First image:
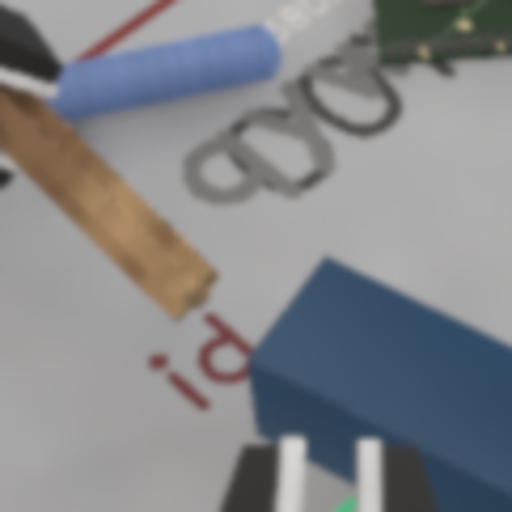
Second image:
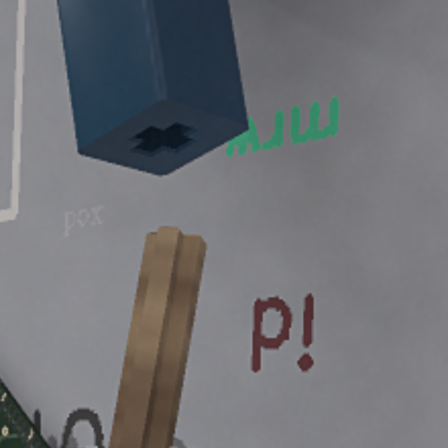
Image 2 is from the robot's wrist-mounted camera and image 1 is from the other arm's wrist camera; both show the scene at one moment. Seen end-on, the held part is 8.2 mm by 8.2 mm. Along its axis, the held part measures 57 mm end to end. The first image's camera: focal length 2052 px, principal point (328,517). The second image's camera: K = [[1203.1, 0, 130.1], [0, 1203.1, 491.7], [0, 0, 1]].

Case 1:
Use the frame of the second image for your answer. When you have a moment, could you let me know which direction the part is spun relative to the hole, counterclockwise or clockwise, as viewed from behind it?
Clockwise
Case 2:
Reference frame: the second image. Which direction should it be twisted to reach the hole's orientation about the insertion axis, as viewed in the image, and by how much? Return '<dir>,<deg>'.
counterclockwise,28
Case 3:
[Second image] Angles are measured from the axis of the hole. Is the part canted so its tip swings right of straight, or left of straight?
Right
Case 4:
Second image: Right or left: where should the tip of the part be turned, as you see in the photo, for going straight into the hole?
left
